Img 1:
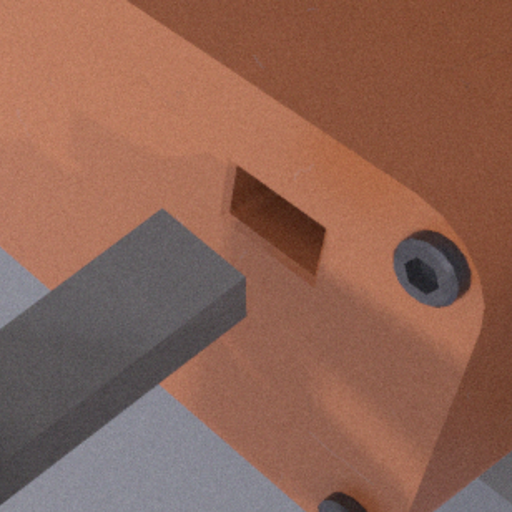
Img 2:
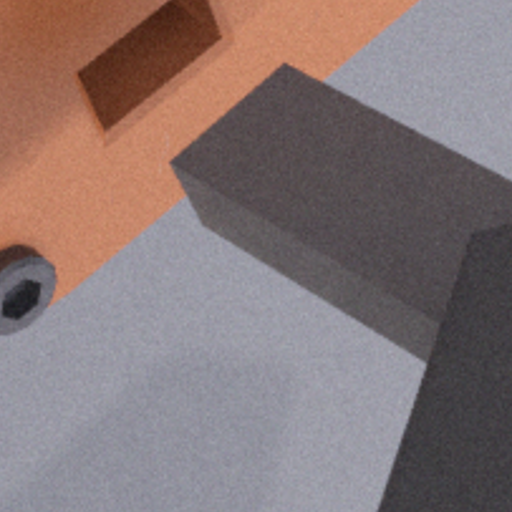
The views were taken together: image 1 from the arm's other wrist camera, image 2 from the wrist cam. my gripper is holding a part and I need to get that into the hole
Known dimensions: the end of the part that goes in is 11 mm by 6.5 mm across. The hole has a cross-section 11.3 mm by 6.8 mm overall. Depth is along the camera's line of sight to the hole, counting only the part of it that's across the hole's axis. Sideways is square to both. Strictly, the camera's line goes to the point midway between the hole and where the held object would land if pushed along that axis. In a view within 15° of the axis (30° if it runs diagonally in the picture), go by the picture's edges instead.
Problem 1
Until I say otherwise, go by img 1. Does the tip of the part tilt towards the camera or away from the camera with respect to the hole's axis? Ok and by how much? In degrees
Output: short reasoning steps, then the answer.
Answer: If it were straight, the part would be seen about 59° from end-on
It's seen about 69° from end-on
Its back end leans 69 - 59 = 10° away from the camera, so its tip points towards the camera
Answer: 10 deg towards

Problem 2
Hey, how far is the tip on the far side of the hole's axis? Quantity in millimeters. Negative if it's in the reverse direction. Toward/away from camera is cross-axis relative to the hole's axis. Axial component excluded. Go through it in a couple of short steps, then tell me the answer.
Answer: Img 1: tip at (204, 262), hole at (271, 223)
Img 2: tip at (243, 144), hole at (157, 58)
Let g be the gap along the axis, d the offset away from img 1's camera, and s the offset downward in img 1
s ≈ -0.4 mm
In img 1 it looks 6.8 mm out along the axis: 0.83 g + 0.56 d = 6.8
In img 2 it looks 8.2 mm out along the axis: 0.77 g - 0.4 d - 0.5 s = 8.2
Solving: g = 9.4 mm, d = -1.8 mm
Answer: -1.8

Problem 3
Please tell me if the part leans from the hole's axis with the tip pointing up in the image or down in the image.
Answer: up

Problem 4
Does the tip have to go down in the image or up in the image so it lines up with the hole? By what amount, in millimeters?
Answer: 0.4 mm down
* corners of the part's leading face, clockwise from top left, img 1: (162, 207), (245, 276), (246, 316), (166, 248)
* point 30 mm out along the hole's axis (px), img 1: (29, 383)
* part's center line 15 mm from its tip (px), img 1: (78, 357)
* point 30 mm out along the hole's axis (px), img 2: (450, 278)
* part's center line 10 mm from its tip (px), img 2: (337, 197)
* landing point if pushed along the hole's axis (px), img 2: (157, 79)
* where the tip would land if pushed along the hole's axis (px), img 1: (277, 213)

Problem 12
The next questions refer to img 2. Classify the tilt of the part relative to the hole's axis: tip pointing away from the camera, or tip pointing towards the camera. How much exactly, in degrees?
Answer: 9 deg away

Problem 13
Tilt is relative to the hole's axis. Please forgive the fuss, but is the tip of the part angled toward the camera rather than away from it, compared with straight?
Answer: No
